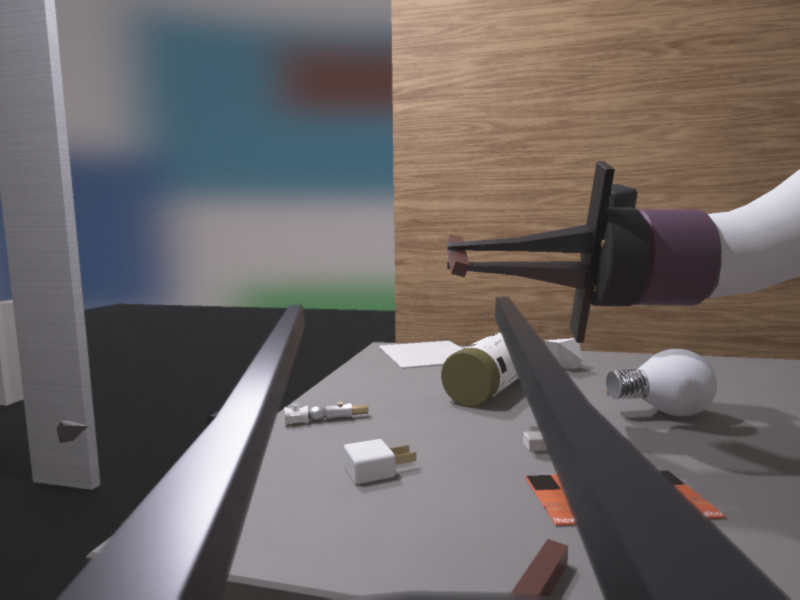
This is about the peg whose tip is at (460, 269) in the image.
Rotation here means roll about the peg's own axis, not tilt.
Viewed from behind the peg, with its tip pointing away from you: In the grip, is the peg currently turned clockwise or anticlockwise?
anticlockwise

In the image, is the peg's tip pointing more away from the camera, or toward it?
toward

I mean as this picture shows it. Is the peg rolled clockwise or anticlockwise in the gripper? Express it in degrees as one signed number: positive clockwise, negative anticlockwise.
+17
